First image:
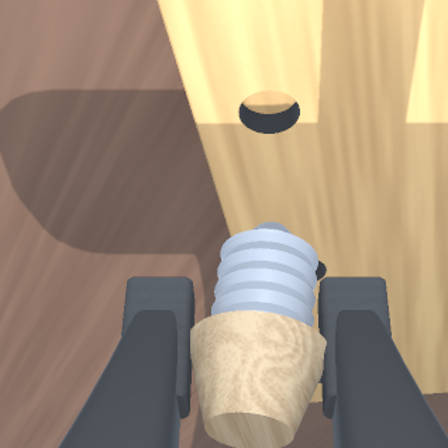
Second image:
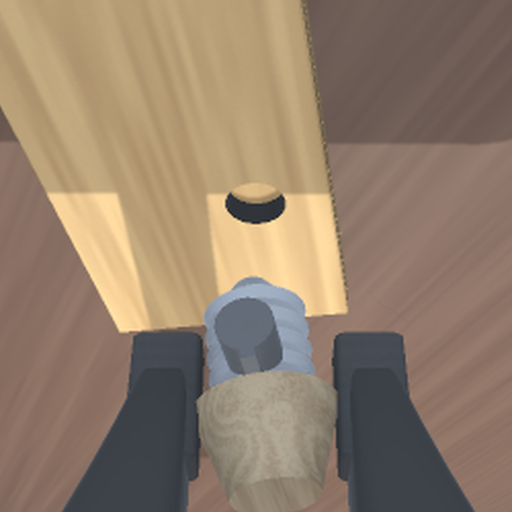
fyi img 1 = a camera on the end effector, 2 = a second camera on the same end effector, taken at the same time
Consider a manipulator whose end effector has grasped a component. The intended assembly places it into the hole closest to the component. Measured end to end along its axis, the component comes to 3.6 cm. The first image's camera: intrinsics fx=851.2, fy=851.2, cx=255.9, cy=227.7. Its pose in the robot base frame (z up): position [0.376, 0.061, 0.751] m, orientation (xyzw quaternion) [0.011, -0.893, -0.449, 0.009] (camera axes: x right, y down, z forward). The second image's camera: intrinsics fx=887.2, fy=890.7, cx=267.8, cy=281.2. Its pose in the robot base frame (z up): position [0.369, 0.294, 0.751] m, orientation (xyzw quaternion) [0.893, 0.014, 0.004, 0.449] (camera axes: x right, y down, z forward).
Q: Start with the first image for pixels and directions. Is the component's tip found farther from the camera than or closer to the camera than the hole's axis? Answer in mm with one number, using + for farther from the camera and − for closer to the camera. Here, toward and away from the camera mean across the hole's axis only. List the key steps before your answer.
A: The first image: tip at [272, 231], hole at [269, 112]
The second image: tip at [251, 286], hole at [255, 204]
Let g be the gap along the axis, d the offset away from the first image's camera, and s the offset to the right in the first image
s ≈ 0.1 mm
In the first image it looks 19.9 mm out along the axis: 0.72 g + 0.7 d = 19.9
In the second image it looks 13.3 mm out along the axis: 0.75 g - 0.66 d + 0.03 s = 13.3
Solving: g = 22.4 mm, d = 5.4 mm
Answer: 5.4
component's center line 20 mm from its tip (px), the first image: [260, 334]
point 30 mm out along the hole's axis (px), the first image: [272, 249]
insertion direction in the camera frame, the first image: [-0.01, -0.80, 0.60]
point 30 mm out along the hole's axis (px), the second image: [252, 343]
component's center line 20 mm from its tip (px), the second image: [264, 394]
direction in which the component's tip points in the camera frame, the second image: [-0.10, -0.80, 0.59]
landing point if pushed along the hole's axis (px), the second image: [253, 183]
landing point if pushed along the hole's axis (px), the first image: [270, 133]
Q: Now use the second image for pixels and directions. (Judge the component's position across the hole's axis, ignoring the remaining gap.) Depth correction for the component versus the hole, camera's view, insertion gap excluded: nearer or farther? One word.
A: farther
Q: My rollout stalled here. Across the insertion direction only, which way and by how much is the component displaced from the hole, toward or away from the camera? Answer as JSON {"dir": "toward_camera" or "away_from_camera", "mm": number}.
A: {"dir": "toward_camera", "mm": 5.4}
